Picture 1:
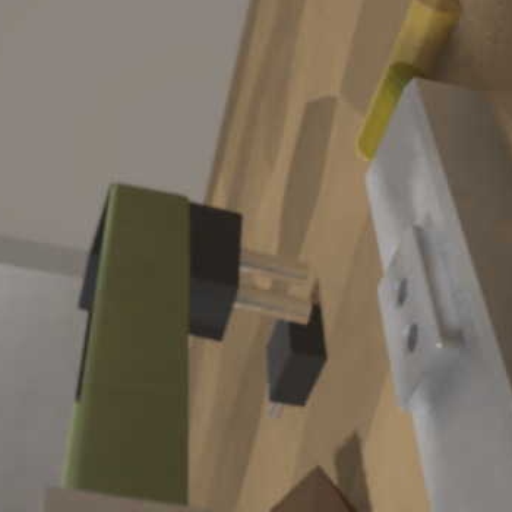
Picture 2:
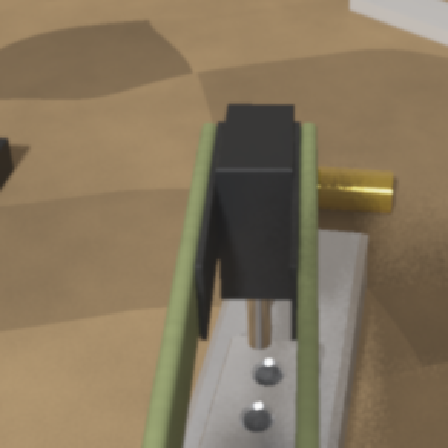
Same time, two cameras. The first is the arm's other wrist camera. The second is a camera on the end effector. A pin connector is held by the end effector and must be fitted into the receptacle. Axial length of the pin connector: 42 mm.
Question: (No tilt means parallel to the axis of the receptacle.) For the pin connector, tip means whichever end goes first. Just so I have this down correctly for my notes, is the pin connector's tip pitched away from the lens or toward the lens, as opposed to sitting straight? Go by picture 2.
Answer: Toward
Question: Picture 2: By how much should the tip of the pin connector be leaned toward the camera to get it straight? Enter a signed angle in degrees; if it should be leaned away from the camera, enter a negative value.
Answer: -5°
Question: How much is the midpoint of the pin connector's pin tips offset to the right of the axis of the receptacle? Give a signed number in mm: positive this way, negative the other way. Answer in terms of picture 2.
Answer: 0.2
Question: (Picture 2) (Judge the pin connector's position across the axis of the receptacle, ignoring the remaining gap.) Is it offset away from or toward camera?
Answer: Away
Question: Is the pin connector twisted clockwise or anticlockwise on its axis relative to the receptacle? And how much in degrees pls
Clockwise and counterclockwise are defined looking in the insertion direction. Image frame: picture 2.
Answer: anticlockwise, 8°
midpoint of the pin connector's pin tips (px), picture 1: (306, 292)
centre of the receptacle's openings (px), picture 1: (404, 313)
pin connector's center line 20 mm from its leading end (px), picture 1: (207, 269)
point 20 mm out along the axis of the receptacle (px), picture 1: (307, 295)
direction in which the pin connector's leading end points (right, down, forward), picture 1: [0.97, 0.23, 0.04]
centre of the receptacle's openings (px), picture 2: (262, 394)
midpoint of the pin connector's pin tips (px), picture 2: (261, 321)
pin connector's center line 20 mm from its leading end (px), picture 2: (259, 237)
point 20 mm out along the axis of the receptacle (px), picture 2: (260, 324)
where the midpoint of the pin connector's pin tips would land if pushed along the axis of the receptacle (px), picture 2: (263, 391)
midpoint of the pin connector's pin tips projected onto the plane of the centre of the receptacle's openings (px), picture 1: (404, 310)
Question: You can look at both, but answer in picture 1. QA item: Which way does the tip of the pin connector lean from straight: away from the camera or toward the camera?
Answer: The tip leans 3° toward the camera.
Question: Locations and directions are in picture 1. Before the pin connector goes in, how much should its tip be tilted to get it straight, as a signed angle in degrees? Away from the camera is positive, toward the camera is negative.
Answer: +3°
